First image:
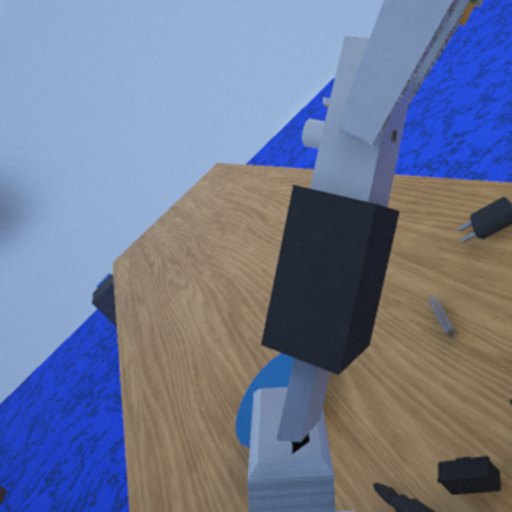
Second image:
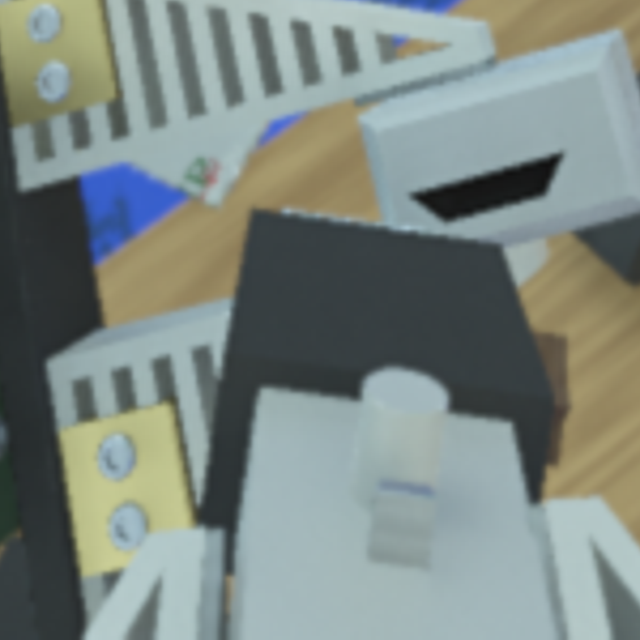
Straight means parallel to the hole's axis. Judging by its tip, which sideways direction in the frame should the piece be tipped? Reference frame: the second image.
Right
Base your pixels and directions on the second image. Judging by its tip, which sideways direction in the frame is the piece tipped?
Left
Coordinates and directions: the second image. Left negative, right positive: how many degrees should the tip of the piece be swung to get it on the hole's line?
12°
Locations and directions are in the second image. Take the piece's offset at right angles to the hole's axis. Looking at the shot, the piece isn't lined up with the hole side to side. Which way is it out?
Left
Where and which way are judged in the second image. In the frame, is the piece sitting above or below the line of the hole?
Below
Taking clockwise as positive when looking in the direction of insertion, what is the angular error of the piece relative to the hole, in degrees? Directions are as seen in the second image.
24°
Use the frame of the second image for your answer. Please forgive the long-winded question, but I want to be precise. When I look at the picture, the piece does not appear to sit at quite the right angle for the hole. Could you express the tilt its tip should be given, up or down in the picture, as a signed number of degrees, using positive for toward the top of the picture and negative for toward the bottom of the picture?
-13°
